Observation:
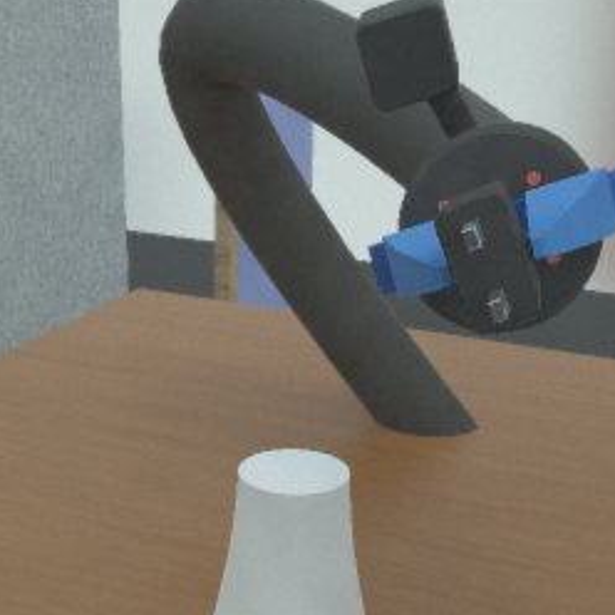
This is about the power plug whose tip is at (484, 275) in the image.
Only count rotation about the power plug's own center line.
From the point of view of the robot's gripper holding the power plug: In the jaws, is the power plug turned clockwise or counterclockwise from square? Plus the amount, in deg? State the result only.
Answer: Clockwise, 5°
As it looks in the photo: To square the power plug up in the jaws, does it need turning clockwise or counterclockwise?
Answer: Clockwise
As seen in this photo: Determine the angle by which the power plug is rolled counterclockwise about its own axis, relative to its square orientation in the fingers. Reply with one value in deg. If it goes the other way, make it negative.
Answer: 5
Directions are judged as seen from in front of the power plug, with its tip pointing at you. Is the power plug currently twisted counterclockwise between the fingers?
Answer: Yes
